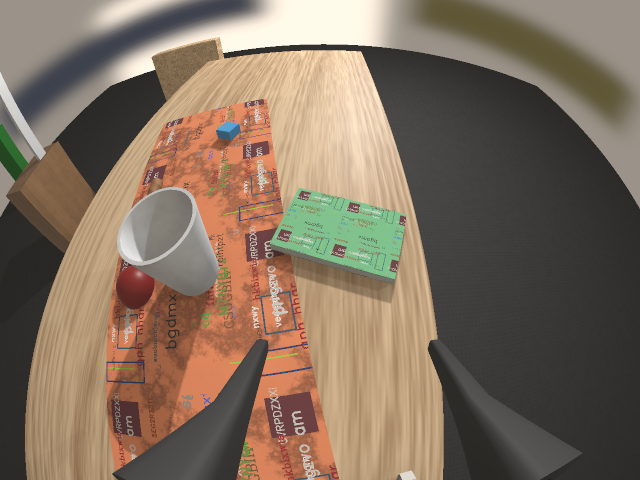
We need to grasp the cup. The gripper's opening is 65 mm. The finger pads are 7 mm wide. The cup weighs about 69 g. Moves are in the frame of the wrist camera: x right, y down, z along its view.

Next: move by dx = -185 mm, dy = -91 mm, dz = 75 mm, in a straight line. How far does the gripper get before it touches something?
All the way

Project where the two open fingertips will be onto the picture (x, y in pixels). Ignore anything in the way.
(95, 185) and (143, 179)

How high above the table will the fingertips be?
124 mm
